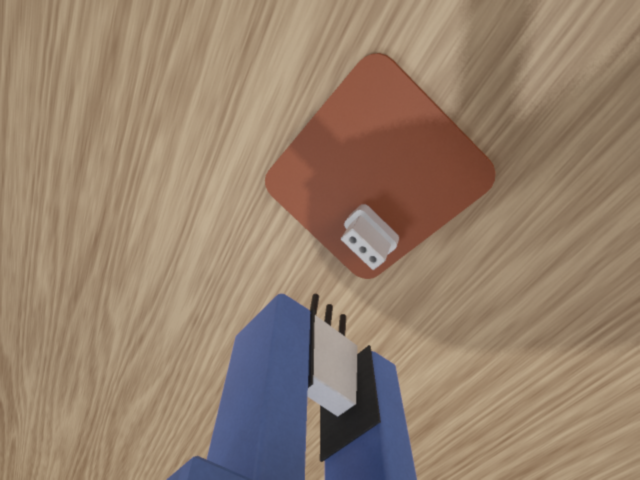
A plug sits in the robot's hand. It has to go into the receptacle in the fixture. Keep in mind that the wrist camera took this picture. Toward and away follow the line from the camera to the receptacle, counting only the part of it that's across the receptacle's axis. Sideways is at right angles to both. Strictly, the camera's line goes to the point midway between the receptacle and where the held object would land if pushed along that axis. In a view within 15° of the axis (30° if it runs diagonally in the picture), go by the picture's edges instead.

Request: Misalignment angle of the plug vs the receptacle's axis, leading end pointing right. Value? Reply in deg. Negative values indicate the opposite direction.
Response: -13
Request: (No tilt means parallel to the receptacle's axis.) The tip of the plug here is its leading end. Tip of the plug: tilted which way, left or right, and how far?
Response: 13° to the left
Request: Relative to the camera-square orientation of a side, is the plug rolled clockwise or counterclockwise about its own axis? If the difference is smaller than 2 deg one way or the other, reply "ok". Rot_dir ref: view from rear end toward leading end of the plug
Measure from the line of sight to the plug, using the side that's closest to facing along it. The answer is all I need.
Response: Clockwise
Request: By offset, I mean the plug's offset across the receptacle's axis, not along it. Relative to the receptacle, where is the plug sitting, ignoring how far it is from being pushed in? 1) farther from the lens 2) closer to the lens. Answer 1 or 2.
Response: 2
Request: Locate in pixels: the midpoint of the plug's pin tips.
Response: (329, 306)
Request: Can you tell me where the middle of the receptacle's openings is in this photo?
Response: (362, 250)
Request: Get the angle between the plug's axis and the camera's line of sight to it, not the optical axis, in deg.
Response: 38 deg
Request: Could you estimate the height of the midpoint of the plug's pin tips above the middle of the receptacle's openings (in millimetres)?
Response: 40 mm
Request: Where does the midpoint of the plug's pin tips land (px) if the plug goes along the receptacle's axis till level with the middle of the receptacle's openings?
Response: (362, 242)
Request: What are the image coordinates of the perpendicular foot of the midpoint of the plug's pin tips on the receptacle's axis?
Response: (329, 315)
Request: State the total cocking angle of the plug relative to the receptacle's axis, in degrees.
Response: 13 deg
